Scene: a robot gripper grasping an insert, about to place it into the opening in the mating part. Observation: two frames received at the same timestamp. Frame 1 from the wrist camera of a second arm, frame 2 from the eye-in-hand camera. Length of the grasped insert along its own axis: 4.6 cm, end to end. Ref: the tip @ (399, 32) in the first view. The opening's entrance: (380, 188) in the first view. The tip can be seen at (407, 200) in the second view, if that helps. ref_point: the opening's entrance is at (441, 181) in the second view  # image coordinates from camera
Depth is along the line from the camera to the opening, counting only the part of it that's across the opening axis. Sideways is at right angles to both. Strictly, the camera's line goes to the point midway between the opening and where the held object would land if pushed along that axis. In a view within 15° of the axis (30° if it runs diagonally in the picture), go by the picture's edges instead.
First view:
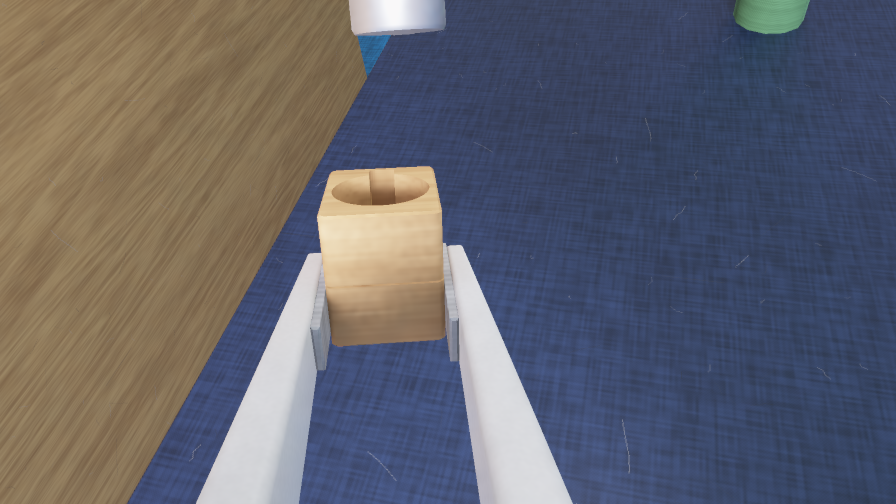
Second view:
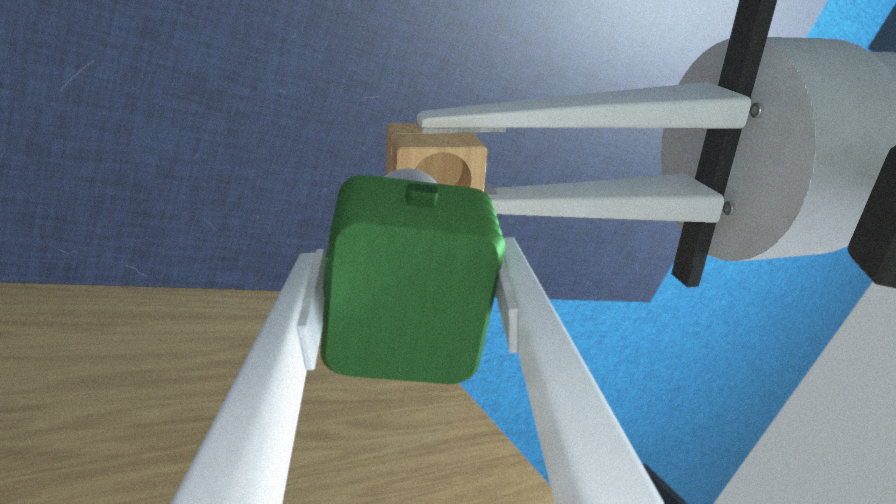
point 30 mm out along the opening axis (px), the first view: (367, 5)
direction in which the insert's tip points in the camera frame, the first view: [0.06, 0.96, 0.29]
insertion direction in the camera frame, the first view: [0.03, 0.91, 0.41]
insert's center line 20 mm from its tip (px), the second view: (408, 239)
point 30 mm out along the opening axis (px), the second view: (465, 226)
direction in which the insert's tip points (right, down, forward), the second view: [-0.06, -0.48, 0.88]
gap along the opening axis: 24.6 mm
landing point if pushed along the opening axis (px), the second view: (394, 165)
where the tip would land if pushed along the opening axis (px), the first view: (406, 165)
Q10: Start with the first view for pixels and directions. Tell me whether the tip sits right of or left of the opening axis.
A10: right
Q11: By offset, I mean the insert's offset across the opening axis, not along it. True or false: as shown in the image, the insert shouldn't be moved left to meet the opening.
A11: False
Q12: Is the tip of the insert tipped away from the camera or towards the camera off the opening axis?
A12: towards
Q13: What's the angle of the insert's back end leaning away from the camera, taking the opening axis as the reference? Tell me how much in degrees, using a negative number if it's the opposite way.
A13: +8
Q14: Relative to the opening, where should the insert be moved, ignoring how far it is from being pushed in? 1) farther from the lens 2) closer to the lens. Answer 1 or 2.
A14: 2
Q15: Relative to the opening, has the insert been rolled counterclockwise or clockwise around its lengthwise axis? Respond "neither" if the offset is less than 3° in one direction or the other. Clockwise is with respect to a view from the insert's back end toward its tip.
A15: clockwise
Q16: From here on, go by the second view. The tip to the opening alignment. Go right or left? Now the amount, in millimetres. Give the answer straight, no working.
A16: 9.9 mm right
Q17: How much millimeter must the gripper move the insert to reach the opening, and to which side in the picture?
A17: 9.9 mm to the right
